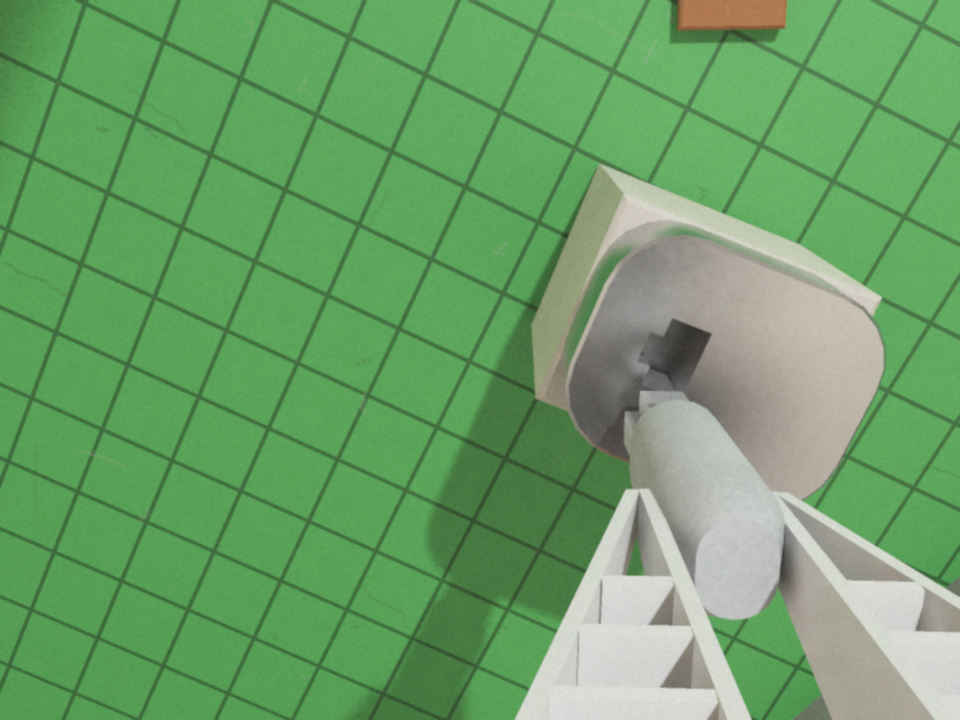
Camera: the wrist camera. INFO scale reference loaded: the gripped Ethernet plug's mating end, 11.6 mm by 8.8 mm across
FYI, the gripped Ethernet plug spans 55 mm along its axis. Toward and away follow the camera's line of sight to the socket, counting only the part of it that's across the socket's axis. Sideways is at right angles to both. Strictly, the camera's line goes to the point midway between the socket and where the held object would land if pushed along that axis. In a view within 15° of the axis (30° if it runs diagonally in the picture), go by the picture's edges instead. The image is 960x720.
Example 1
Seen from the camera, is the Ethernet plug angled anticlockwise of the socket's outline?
Yes
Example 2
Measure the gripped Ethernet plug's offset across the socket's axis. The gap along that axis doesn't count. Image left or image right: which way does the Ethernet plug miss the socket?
Image left
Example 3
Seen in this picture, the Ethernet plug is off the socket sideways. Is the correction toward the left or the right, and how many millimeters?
Toward the right, 6.8 mm
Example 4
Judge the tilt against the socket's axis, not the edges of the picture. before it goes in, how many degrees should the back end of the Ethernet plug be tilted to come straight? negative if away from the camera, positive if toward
-3°
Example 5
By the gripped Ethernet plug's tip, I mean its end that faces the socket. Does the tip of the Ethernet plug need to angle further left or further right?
Further right
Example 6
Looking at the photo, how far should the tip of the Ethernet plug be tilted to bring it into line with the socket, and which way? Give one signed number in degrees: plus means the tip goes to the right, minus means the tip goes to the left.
2°
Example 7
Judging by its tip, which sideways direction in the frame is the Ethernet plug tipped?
Left
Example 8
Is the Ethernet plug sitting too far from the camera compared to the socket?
Yes
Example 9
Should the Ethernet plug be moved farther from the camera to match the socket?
No
